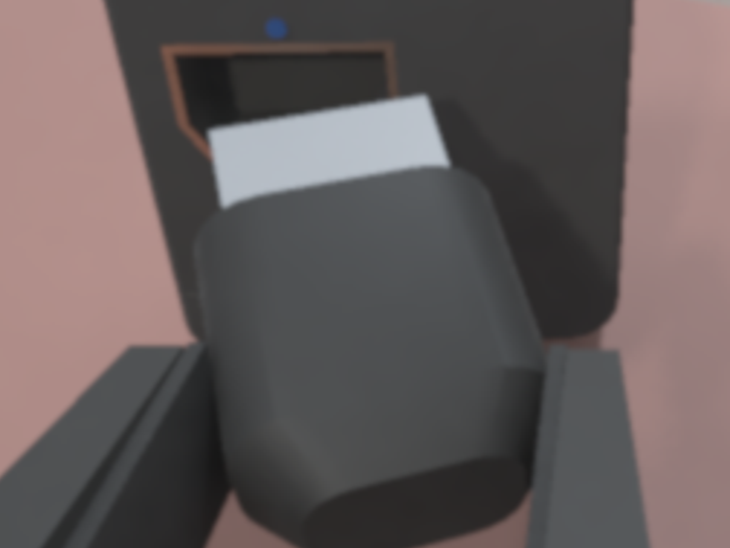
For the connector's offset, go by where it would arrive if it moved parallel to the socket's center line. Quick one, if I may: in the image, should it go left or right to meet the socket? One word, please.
left
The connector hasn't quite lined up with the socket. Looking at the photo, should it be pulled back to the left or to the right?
It should be pulled back to the left.
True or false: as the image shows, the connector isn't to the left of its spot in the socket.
True
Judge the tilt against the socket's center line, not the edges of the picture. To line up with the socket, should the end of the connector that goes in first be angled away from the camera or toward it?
away
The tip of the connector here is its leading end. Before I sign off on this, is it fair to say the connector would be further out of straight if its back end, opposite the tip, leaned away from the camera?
Yes
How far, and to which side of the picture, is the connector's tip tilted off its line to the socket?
14° to the left
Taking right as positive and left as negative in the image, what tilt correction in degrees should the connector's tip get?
14°
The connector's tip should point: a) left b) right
b
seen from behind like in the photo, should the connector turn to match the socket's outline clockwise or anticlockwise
clockwise
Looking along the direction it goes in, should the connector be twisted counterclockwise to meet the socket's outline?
No.
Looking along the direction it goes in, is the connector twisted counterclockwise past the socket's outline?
Yes.
